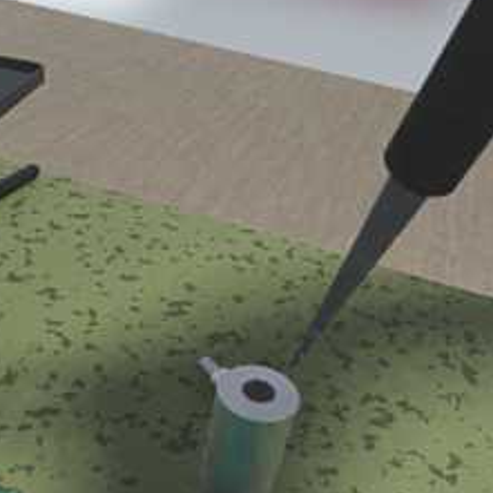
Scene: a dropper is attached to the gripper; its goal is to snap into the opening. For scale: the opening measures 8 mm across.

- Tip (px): (291, 367)
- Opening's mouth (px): (258, 391)
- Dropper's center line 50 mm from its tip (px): (402, 196)
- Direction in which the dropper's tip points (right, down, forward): [-0.23, 0.50, 0.84]
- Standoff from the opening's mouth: 4.6 mm
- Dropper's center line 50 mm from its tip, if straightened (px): (356, 145)
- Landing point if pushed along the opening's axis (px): (286, 382)

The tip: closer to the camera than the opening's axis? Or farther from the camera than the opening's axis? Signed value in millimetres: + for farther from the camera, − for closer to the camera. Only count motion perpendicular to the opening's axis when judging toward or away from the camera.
5.8

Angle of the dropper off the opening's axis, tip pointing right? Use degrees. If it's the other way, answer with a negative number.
-10

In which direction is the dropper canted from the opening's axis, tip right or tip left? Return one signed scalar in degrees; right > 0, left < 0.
-10

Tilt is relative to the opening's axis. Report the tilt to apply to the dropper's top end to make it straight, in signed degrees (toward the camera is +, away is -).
-14°
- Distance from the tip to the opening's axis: 8.0 mm
